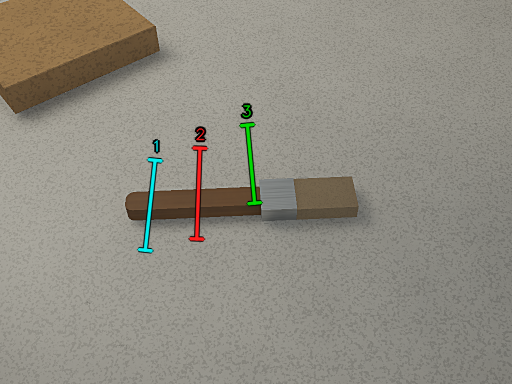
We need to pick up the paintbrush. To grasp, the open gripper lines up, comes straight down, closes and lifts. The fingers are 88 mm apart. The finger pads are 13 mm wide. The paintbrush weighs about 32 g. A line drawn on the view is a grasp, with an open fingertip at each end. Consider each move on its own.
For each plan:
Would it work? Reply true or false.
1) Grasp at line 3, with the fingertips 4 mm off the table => false
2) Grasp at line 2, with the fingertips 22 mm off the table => false
